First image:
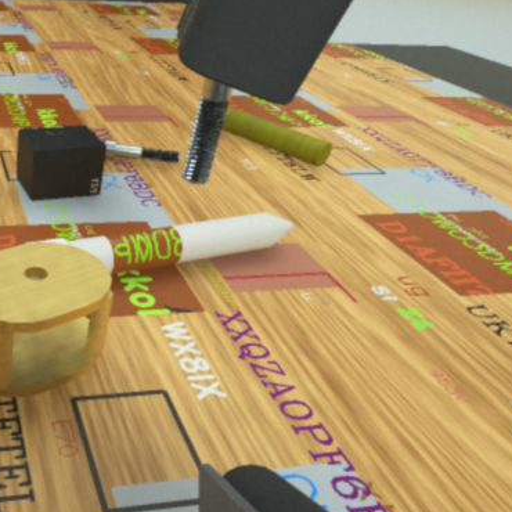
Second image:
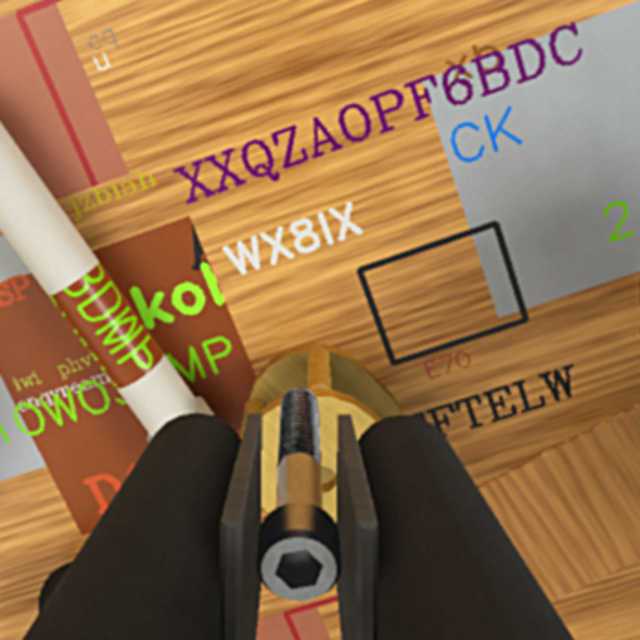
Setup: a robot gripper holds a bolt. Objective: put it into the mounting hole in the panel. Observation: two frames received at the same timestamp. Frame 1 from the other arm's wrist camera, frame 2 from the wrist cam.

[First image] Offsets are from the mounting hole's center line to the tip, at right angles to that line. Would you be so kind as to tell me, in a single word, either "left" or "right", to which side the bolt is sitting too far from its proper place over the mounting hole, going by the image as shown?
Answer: right

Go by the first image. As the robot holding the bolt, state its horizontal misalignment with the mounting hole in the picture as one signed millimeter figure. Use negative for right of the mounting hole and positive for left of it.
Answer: -33 mm
